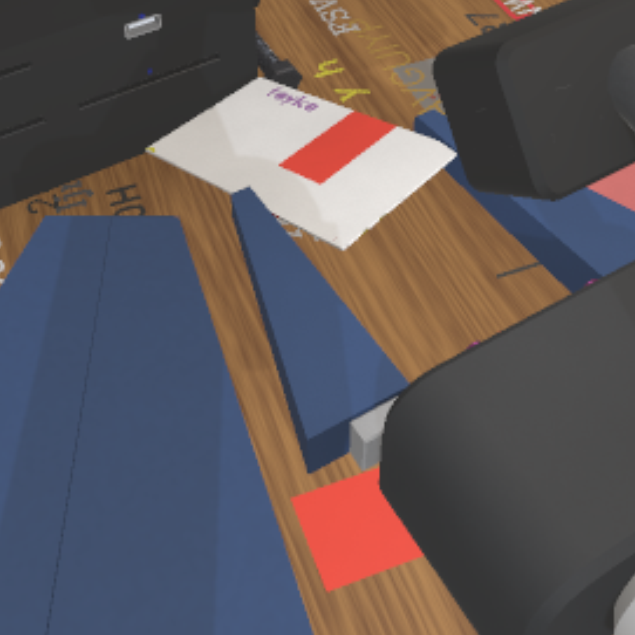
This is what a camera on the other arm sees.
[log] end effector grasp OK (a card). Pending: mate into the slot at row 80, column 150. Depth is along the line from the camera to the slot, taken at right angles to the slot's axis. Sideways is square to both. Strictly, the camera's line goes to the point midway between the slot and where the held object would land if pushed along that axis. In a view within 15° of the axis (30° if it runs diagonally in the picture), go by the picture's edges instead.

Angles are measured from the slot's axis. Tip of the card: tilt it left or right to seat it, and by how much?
Right by 19.7°
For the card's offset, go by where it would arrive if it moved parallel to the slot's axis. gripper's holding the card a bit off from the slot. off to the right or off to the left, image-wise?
to the right
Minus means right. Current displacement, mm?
-8.3 mm
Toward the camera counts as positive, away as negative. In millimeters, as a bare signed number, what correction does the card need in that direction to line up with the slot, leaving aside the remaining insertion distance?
4.5
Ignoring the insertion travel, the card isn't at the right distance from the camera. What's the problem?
It's too far from the camera.
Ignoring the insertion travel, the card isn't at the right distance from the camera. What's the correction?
Bring it closer to the camera.
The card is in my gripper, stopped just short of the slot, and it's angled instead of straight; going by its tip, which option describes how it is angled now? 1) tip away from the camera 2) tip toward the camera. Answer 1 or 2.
1
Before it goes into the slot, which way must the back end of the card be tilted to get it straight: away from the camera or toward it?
The back end must be tilted 3.9° away from the camera.
